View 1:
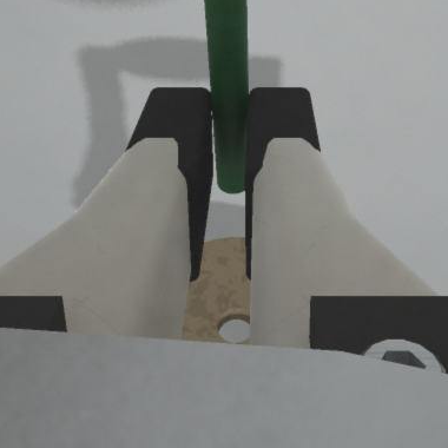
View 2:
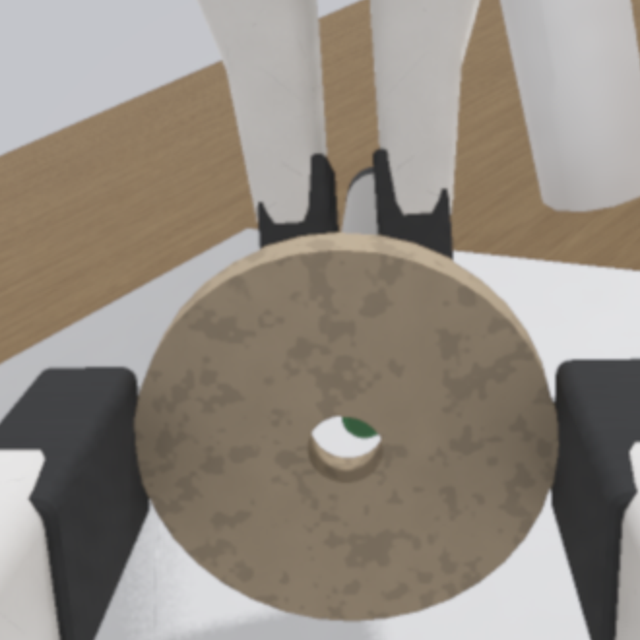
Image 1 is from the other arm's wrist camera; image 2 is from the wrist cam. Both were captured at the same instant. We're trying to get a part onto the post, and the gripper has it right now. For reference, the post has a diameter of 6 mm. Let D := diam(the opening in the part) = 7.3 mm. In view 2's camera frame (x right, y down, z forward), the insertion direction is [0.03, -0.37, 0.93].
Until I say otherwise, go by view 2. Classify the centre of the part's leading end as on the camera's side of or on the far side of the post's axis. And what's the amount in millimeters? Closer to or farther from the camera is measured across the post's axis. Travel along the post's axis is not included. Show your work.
View 2: leading end at (347, 425), post at (364, 420)
View 1: leading end at (235, 324), post at (233, 184)
Let g be the gap along the axis, d the offset away from view 2's camera, and s the offset to the right in view 2
s ≈ -1.9 mm
In view 2 it looks 0.6 mm out along the axis: 0.43 g + 0.9 d + 0.01 s = 0.6
In view 1 it looks 27.4 mm out along the axis: 0.64 g - 0.76 d - 0.06 s = 27.4
Solving: g = 27.7 mm, d = -12.6 mm
Final answer: 12.6 mm to the camera's side
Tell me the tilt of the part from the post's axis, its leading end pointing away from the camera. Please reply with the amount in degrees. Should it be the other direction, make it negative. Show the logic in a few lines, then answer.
If it were straight, the part would be seen about 26° from end-on
It's seen about 28° from end-on
Its tail end leans 28 - 26 = 2° away from the camera, so its leading end points towards the camera
Final answer: -2
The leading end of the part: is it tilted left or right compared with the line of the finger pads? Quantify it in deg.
1° right
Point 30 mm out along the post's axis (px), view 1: (237, 275)
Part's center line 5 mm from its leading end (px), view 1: (236, 336)
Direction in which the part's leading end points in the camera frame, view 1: [0.01, -0.69, -0.72]
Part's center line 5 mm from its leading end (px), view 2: (345, 450)
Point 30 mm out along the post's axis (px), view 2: (357, 546)
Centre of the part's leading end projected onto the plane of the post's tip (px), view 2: (356, 328)
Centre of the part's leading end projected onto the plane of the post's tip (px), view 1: (231, 242)
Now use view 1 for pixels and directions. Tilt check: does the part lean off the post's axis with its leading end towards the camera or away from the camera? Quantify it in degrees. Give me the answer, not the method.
3° towards
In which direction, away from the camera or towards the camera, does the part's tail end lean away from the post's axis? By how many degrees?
3° away
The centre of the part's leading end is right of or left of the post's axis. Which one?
Left
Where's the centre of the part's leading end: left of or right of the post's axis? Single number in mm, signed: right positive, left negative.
-0.9
